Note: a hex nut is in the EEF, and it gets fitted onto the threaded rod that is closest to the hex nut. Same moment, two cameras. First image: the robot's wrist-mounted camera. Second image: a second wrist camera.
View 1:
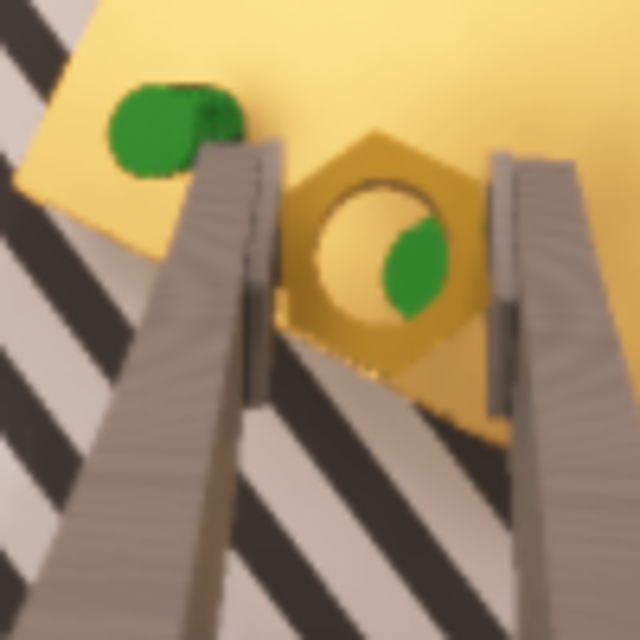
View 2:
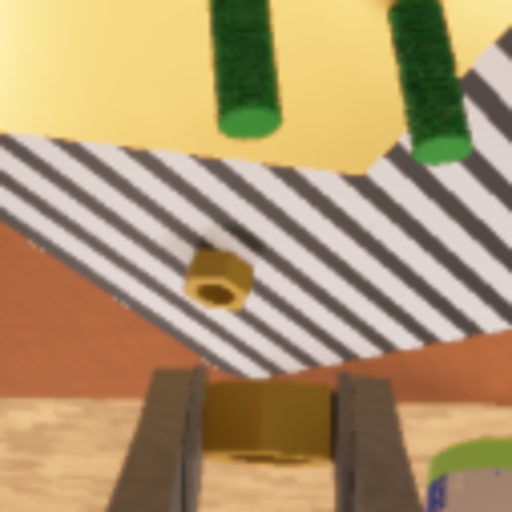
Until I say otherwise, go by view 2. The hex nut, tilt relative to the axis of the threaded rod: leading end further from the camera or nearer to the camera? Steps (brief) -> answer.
If it were straight, the hex nut would be seen about 73° from end-on
It's seen about 82° from end-on
Its back end leans 82 - 73 = 9° further from the camera, so its leading end points nearer to the camera
Final answer: Nearer
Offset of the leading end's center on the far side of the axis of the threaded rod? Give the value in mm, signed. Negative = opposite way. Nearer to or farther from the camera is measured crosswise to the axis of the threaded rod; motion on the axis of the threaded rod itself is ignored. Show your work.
Leading end at (271,388), threaded rod at (250,125)
Gap along the axis ≈ 35.9 mm
Pushed straight on, it lands at (249,141)
Its miss has a component of 16.0 px further from the camera
Scale that way ≈ 3.39 px/mm
Offset = 16.0 / 3.39 = 4.7 mm
Final answer: 4.7
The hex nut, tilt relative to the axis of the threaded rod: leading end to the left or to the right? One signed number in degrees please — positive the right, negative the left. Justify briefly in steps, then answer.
Leading end at (271,388)
10 mm back along its center line: (268,473)
If it were straight, that would be at (279,470)
The difference has a component of 10.9 px to the left
At about 8.04 px/mm, that's 10.9 / 8.04 = 1.4 mm
Its back end leans asin(1.4 / 10) = 8° that way, so its leading end points to the right
Final answer: 8
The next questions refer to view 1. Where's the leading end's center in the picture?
(383,258)
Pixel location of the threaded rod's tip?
(428,275)
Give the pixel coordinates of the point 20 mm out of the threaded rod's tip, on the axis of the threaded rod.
(404,298)
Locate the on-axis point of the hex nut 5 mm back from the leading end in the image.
(383,253)
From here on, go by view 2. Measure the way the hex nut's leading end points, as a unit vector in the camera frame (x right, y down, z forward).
[0.04, -0.89, 0.45]
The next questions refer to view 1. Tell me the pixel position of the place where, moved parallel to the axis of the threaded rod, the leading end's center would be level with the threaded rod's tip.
(430,225)
